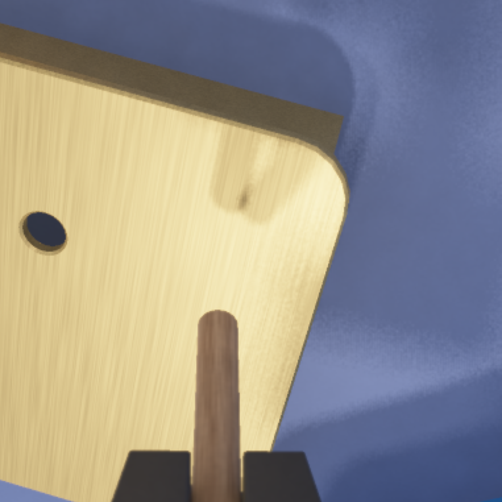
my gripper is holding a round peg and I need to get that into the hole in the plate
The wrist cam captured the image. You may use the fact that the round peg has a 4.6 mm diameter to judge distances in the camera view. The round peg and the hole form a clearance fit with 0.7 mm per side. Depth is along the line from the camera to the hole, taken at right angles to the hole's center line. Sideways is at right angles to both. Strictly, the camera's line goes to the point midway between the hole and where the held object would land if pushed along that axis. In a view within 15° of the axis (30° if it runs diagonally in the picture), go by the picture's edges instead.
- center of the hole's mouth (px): [43, 233]
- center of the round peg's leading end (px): [217, 325]
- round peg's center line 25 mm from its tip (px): [216, 490]
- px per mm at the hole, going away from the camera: 6.0
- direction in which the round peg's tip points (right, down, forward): [0.00, -0.61, 0.79]
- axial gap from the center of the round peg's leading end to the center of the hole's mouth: 14.5 mm
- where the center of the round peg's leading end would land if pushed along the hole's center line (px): [242, 259]
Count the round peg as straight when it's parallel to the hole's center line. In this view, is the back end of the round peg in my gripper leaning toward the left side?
No
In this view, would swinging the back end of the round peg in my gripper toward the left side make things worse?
No
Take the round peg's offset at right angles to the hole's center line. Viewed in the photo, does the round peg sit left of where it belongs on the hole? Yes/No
No
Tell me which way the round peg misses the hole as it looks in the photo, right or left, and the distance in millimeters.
Right, 23.9 millimeters
